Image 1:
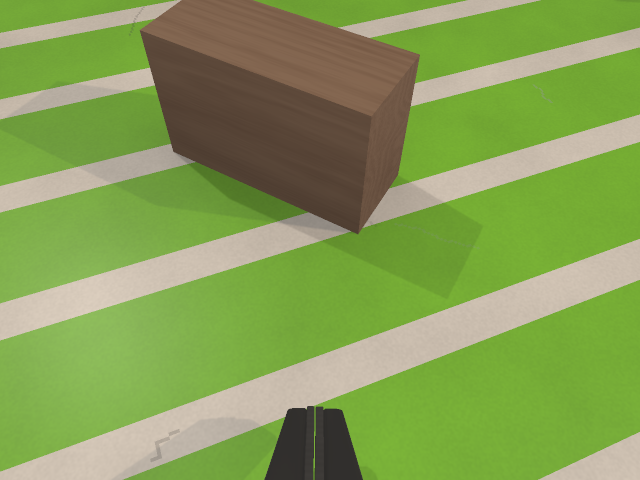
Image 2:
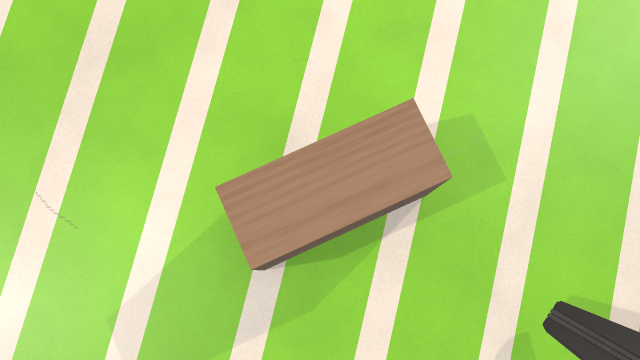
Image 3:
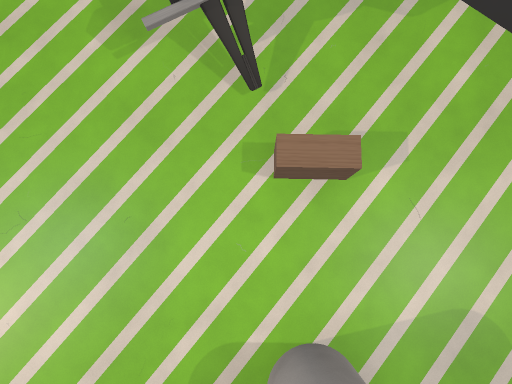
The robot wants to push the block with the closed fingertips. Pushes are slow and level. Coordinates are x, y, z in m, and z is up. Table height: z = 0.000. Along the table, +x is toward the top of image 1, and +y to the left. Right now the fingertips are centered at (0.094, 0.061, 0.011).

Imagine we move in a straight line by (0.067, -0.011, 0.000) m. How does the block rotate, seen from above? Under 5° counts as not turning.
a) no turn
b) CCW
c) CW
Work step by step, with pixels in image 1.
The push goes from (314, 419) to (356, 164).
In image 1, it goes mostly up.
The center of mass is at (281, 109). Projected to the push's height, it's at (282, 135).
The push's line passes right of the center of mass.
Pushing up, right of the center of mass, turns it counterclockwise.
Answer: b

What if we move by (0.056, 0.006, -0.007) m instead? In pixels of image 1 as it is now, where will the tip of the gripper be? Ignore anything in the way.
(291, 213)
